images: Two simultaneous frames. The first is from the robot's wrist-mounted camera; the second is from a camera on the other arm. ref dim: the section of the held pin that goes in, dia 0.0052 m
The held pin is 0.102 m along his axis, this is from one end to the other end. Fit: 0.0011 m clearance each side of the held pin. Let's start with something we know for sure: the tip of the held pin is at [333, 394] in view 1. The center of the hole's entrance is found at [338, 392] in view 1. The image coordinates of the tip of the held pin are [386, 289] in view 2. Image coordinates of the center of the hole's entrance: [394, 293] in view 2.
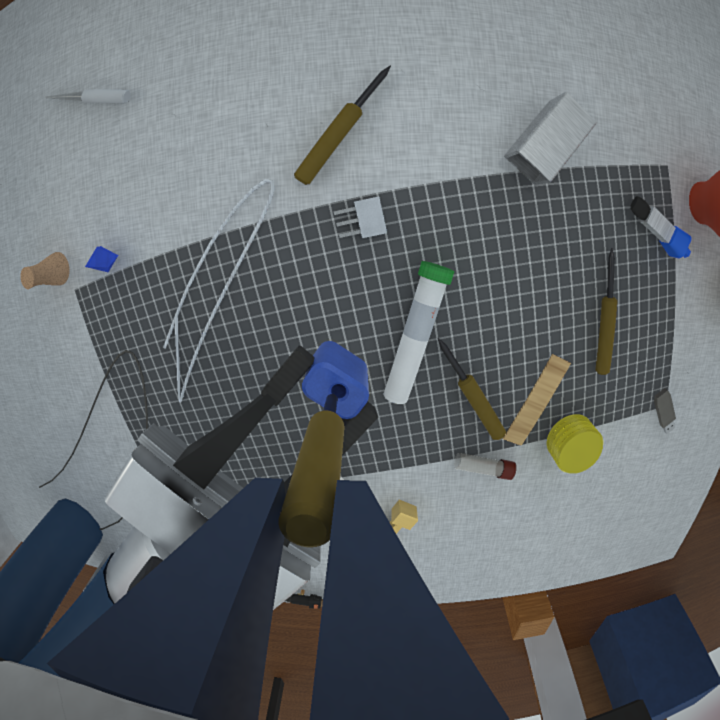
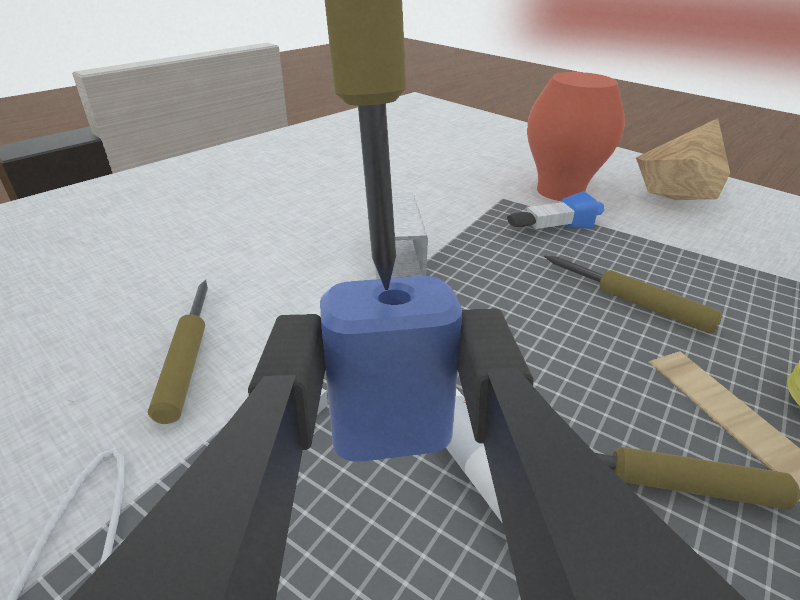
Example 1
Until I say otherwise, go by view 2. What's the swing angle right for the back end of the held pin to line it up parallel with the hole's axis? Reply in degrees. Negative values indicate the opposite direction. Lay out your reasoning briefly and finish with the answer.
Tip at [386, 289]
50 mm back along its center line: [365, 30]
If it were straight, that would be at [383, 31]
The difference has a component of 17.7 px left
At about 5.9 px/mm, that's 17.7 / 5.9 = 3.0 mm
Its back end leans asin(3.0 / 50) = 3° that way, so its tip points right
So: 3
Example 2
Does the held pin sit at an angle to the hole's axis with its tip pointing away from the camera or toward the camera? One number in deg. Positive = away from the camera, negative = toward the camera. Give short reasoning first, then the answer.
If it were straight, the held pin would be seen about 59° from end-on
It's seen about 64° from end-on
Its back end leans 64 - 59 = 5° away from the camera, so its tip points toward the camera
So: -5
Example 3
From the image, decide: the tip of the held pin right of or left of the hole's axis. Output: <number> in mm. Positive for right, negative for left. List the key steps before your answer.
Tip at [386, 289], hole at [394, 293]
Gap along the axis ≈ 2.1 mm
Pushed straight in, it lands at [386, 297]
Its miss has a component of 7.6 px left
Scale that way ≈ 4.52 px/mm
Offset = 7.6 / 4.52 = 1.7 mm
So: -1.7
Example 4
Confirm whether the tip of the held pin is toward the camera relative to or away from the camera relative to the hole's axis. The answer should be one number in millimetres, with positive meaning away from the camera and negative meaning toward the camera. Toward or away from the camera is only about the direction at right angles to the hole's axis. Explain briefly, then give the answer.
View 2: tip at [386, 289], hole at [394, 293]
View 1: tip at [333, 394], hole at [338, 392]
Let g be the gap along the axis, d the offset away from view 2's camera, and s the offset to the right in view 2
s ≈ -1.7 mm
In view 2 it looks 0.9 mm out along the axis: 0.86 g + 0.52 d = 0.9
In view 1 it looks 1.3 mm out along the axis: 0.38 g - 0.76 d + 0.52 s = 1.3
Solving: g = 2.1 mm, d = -1.8 mm
So: -1.8
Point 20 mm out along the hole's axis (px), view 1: [336, 410]
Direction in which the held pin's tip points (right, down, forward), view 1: [-0.01, -0.21, 0.98]
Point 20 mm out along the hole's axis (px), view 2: [393, 208]
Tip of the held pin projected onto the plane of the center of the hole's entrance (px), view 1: [333, 392]
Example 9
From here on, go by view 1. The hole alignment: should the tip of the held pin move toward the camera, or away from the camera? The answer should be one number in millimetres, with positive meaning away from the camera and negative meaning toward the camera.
-0.6
